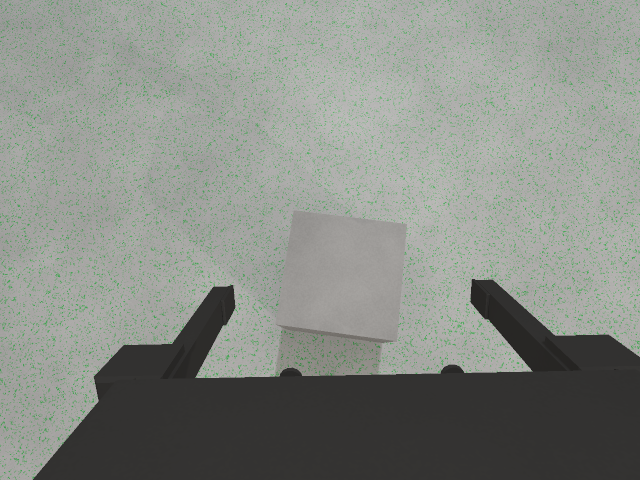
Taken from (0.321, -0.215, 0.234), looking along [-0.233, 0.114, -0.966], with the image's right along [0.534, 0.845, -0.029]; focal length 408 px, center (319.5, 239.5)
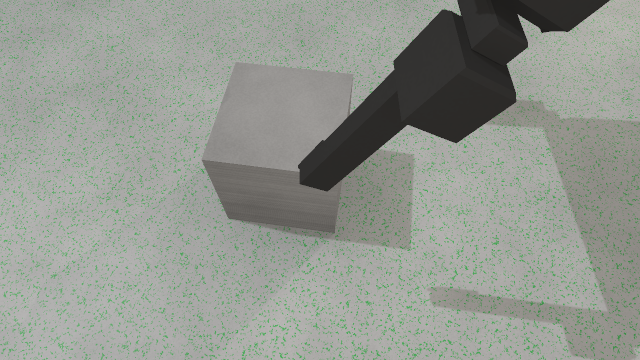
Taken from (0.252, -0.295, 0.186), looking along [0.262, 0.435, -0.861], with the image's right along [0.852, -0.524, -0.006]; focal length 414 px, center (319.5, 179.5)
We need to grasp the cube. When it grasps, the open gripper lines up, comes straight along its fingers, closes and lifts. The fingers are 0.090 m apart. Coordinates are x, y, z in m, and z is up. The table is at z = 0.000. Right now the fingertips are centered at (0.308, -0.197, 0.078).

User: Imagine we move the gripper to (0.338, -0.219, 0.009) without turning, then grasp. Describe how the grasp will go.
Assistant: The fingers miss it, and close on air.

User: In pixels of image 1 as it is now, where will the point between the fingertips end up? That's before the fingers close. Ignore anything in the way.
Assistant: (342, 381)

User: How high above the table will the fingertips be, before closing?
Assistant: 0.009 m

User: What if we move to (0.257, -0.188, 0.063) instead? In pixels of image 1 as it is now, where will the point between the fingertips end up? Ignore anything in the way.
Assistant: (304, 189)

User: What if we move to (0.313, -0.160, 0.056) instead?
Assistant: (427, 263)
